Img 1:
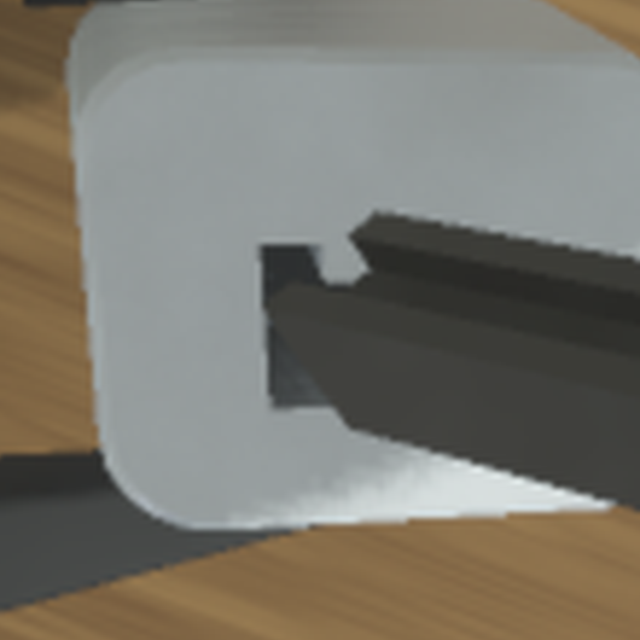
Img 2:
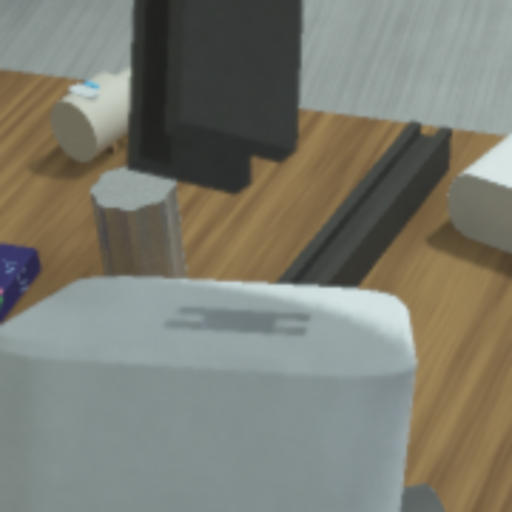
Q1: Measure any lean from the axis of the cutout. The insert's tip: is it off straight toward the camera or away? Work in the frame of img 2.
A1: Toward, by 25°.
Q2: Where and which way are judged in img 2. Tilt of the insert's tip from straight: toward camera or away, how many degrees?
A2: Toward, 25°
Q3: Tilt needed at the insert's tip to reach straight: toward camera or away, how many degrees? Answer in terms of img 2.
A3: Away, 25°
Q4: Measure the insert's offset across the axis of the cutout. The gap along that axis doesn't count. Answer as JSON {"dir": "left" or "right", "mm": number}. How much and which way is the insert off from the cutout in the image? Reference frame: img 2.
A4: {"dir": "left", "mm": 3.0}
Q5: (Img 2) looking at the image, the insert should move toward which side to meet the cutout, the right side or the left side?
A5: the right side
